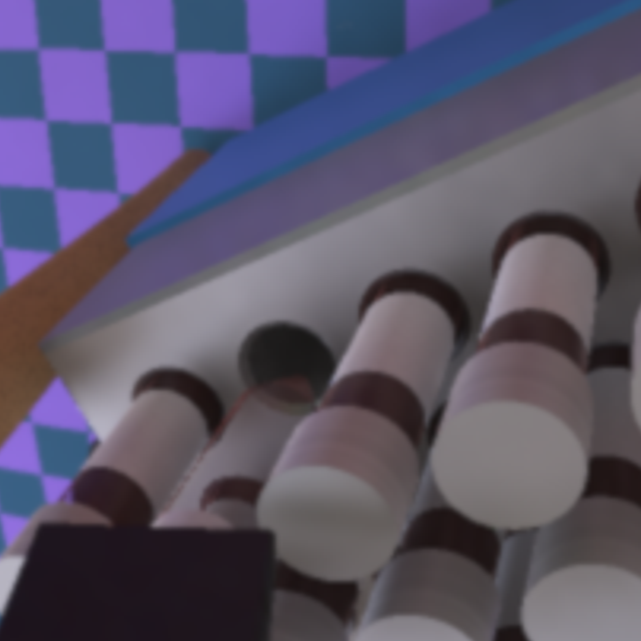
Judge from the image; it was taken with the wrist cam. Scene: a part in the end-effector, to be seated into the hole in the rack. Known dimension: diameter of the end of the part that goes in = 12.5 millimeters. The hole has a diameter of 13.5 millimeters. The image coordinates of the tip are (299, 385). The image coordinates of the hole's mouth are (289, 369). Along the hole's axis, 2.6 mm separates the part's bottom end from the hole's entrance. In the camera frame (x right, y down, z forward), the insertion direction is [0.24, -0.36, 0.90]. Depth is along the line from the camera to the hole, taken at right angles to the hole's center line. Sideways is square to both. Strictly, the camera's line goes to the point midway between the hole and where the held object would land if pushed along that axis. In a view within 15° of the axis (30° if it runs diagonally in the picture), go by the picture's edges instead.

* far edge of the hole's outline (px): (271, 401)
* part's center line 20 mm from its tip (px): (257, 457)
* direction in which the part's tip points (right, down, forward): [0.23, -0.32, 0.92]
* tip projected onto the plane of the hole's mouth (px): (304, 376)
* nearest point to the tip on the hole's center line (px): (284, 378)
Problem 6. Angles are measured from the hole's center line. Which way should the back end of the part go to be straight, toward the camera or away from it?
Away from the camera, by 2°.
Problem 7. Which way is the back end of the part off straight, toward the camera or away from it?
Toward the camera, by 2°.
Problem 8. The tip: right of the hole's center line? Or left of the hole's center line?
right
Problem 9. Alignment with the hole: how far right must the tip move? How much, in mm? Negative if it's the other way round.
-2.4
